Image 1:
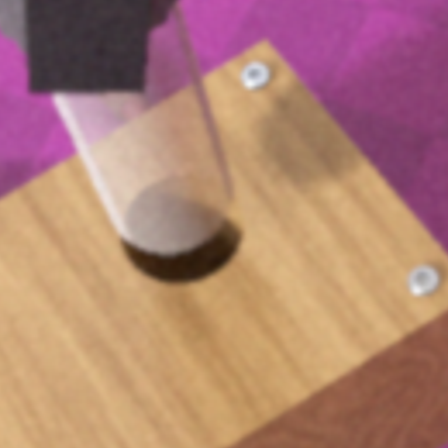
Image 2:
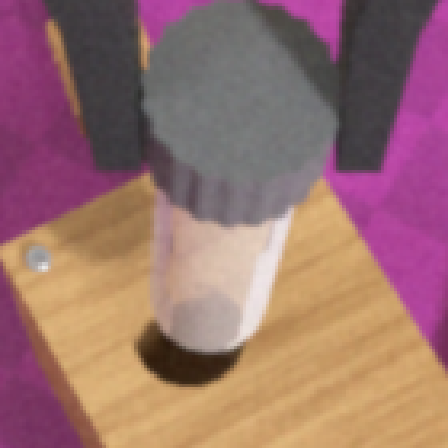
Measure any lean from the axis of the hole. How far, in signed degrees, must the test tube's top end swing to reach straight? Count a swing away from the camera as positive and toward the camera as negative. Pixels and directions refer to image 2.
+3°
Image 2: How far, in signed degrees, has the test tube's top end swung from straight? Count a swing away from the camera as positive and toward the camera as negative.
-3°
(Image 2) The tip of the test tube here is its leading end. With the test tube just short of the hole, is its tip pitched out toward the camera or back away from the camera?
Back away from the camera
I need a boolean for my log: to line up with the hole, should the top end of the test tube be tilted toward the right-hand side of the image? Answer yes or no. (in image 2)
no
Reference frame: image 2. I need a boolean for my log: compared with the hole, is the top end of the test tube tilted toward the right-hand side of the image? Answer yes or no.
yes
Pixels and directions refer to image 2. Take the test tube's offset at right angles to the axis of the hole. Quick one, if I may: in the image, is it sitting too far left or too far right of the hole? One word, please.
right
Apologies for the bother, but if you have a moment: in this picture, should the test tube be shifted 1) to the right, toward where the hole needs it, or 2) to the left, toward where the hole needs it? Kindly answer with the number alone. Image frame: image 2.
2
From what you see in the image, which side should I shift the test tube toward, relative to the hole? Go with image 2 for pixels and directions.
The left
